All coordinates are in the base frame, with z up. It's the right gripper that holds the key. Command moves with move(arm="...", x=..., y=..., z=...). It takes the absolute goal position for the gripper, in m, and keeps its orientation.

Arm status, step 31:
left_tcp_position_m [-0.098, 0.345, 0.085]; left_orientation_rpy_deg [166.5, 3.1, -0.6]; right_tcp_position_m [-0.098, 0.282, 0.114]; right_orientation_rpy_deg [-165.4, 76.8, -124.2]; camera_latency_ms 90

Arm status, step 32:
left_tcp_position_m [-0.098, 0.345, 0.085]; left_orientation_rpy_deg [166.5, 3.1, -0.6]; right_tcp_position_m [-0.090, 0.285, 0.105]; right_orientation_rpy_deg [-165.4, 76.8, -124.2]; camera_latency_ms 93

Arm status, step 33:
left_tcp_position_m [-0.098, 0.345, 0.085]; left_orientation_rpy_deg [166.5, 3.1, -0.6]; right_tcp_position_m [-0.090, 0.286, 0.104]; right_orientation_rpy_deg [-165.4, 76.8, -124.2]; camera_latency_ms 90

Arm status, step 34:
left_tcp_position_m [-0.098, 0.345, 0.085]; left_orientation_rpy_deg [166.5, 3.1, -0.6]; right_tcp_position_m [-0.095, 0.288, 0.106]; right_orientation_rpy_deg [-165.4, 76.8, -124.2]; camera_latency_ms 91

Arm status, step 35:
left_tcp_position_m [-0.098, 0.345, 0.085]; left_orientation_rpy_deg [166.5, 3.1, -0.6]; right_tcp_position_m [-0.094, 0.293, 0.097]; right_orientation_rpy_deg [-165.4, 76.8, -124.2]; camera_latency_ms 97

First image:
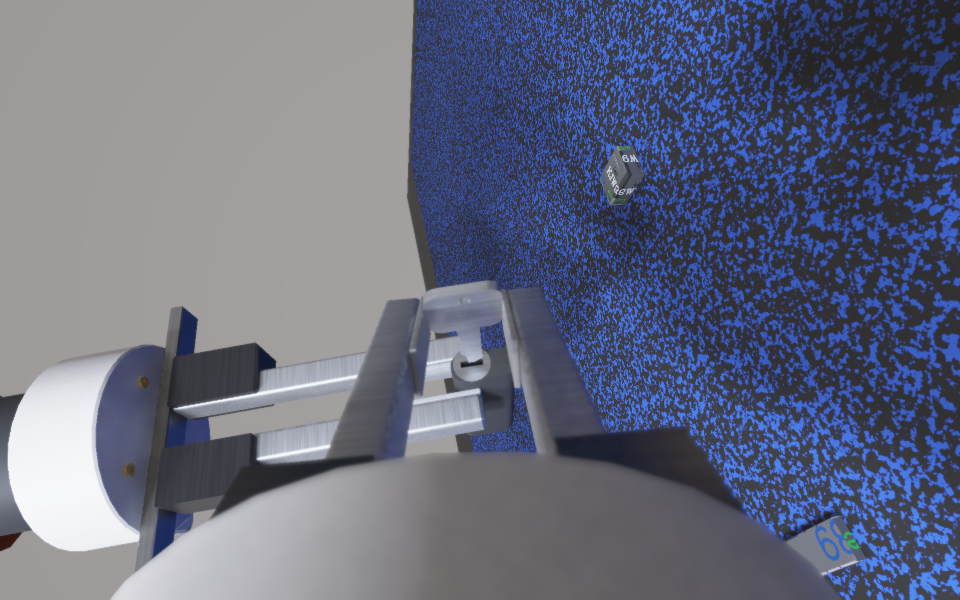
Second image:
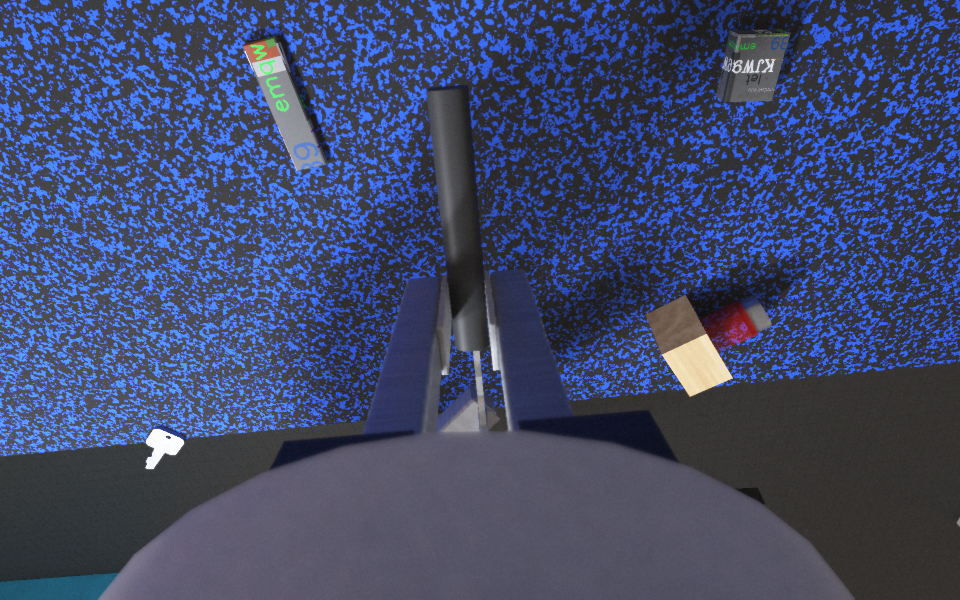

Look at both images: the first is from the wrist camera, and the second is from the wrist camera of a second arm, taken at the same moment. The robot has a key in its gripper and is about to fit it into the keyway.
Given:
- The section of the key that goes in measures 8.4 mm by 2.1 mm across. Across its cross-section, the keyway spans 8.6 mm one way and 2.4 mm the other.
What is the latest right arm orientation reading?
[-165.4, 76.8, -124.2]
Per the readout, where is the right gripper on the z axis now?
0.097 m
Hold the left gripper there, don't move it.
move(arm="left", x=-0.098, y=0.345, z=0.085)
